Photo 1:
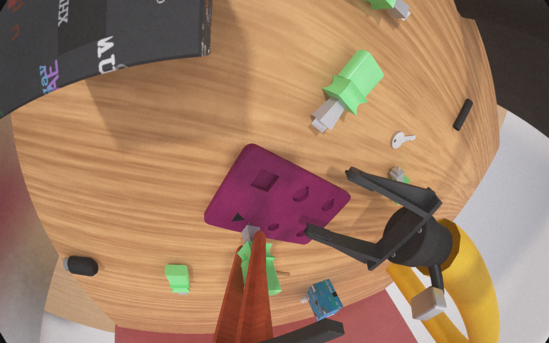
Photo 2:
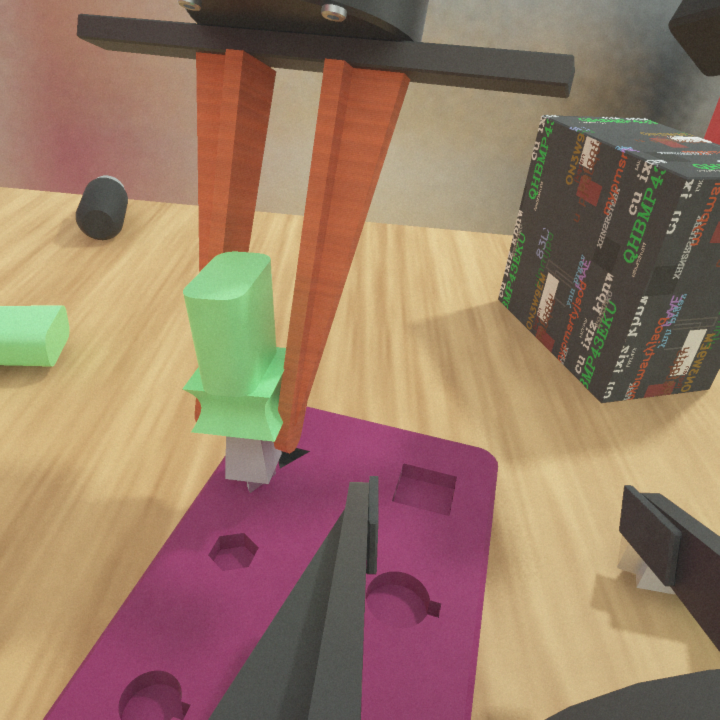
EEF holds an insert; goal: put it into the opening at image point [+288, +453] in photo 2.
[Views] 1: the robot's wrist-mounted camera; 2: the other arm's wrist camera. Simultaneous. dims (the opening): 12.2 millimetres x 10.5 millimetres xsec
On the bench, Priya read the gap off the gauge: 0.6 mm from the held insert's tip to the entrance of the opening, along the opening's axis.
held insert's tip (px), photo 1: (249, 225)
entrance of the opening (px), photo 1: (237, 218)
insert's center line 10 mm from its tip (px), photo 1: (251, 234)
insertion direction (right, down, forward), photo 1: [-0.29, -0.55, 0.78]
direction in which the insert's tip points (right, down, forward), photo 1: [-0.24, -0.62, 0.74]
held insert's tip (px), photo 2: (256, 479)
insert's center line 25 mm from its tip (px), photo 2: (247, 410)
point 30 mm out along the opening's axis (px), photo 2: (290, 373)
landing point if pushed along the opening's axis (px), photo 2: (256, 481)
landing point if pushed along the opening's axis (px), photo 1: (249, 224)
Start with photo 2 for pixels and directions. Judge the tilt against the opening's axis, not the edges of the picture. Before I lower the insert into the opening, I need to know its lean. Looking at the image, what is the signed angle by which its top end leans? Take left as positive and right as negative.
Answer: 5°
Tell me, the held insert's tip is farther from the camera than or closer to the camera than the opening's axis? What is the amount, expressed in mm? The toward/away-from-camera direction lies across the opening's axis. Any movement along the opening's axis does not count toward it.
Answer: 11.5 mm closer
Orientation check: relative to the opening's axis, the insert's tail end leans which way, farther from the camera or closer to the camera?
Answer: farther
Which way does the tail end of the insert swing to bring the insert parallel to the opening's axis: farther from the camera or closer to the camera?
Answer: closer
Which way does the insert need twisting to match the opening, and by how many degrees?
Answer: Clockwise, 5°
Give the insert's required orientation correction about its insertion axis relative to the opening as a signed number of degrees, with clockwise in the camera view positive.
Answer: 5°
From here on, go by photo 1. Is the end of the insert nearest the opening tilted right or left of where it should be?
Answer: right
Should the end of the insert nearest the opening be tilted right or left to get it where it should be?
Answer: left
